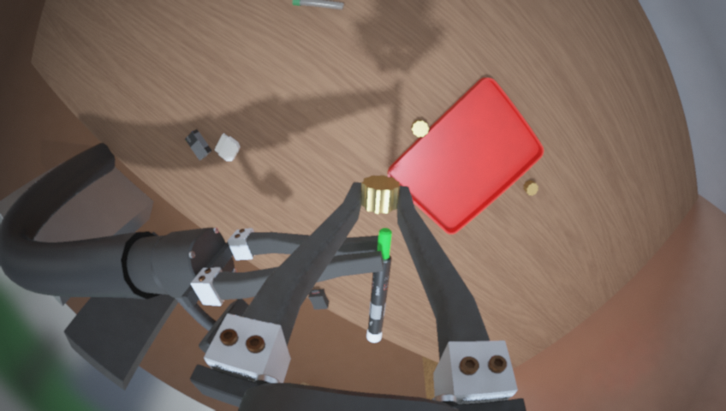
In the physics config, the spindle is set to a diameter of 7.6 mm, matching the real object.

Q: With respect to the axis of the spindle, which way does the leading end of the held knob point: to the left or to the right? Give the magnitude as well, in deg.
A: 0 degrees
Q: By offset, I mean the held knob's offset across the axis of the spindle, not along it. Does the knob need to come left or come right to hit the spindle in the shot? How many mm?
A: Right, 5 mm
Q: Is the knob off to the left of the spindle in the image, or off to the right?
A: It's off to the left.
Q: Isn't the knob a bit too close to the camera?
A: No
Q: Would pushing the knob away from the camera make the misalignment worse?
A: Yes
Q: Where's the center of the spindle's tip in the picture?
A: (385, 229)
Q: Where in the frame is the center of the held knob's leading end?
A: (379, 204)
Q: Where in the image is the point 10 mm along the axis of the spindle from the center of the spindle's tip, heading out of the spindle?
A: (387, 214)
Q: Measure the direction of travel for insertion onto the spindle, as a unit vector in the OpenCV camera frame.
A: [-0.04, 0.90, 0.43]
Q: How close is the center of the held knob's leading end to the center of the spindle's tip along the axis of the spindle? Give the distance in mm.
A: 15 mm
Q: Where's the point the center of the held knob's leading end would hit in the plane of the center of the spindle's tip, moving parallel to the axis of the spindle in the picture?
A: (377, 226)
